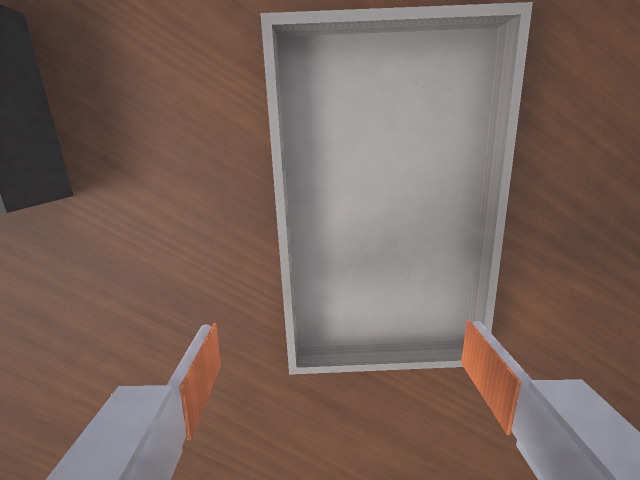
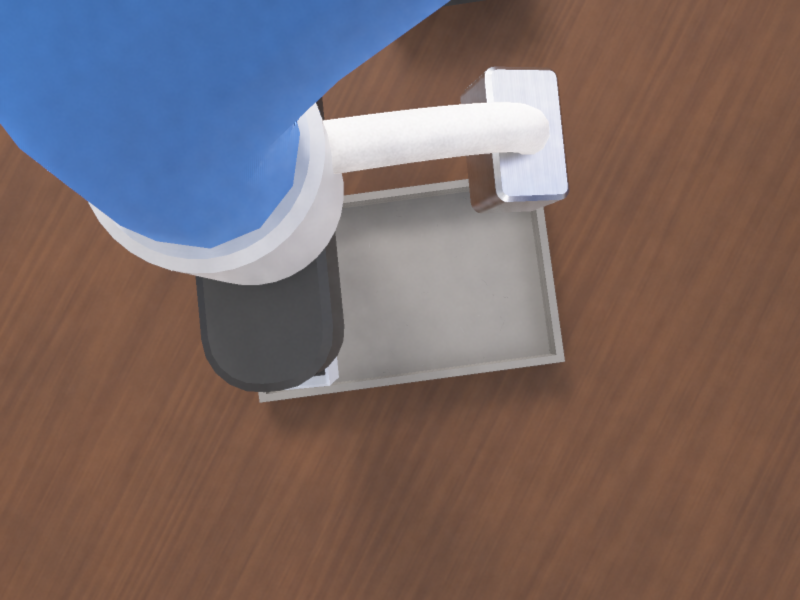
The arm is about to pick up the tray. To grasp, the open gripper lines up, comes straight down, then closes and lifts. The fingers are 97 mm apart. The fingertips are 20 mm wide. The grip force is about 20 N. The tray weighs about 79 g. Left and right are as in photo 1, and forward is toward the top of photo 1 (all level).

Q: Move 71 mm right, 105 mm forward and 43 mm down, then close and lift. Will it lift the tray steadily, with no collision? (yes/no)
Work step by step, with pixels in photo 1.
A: Open fingertips: (390, 71) and (616, 71)
Their height above the table: 11 mm
Way in: clear.
The fingers overlap it by 9 mm from their tips.
Width at the pads: 4 mm
Once gripped, the pads press on it head-on.
Weight: about 79 g
Center of mass: (385, 210), 78 mm horizontally from the middle of where it's gripped
The pads can hold that.
Answer: yes
